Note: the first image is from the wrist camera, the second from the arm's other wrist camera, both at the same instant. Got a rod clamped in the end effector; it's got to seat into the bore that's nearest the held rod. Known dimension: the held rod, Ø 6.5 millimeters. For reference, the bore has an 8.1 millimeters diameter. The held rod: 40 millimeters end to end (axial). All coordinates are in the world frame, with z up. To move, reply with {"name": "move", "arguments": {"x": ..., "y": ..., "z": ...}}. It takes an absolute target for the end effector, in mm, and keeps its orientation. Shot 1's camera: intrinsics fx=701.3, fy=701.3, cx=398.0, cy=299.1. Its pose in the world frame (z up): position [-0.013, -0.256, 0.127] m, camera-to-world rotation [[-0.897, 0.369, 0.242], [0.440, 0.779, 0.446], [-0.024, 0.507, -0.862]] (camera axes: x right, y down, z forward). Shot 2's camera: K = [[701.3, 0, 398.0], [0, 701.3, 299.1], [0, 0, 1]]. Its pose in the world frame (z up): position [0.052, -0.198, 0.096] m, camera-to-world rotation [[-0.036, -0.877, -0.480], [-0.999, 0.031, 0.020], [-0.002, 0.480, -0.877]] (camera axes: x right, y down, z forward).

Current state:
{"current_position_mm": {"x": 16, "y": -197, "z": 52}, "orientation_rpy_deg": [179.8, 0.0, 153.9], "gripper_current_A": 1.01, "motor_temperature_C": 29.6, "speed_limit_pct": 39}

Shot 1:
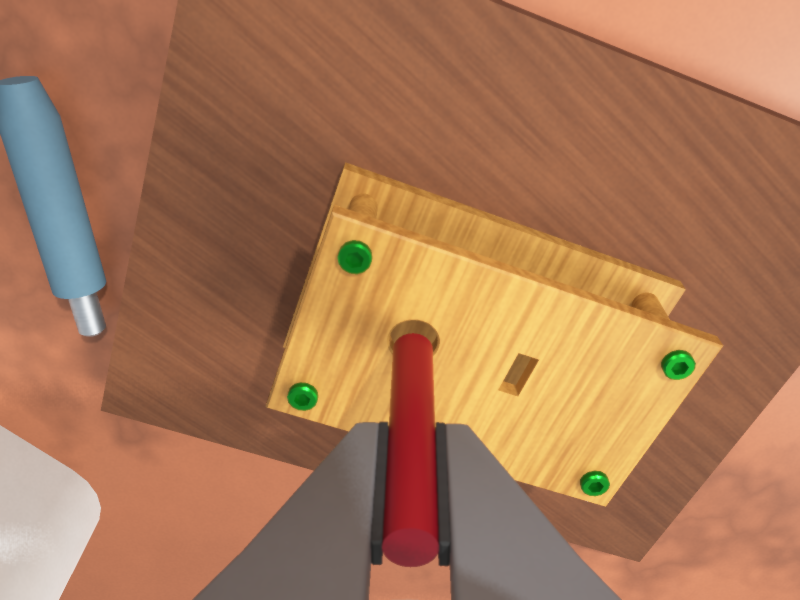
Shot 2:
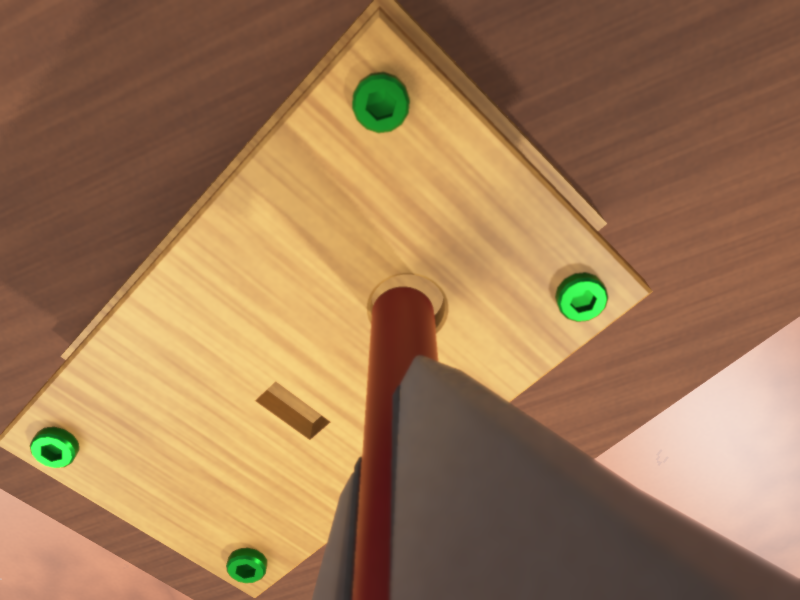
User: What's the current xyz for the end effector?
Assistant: {"x": 16, "y": -197, "z": 52}

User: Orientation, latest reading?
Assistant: [179.8, 0.0, 153.9]

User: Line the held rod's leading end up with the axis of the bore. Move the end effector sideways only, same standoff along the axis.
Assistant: {"name": "move", "arguments": {"x": 16, "y": -197, "z": 52}}
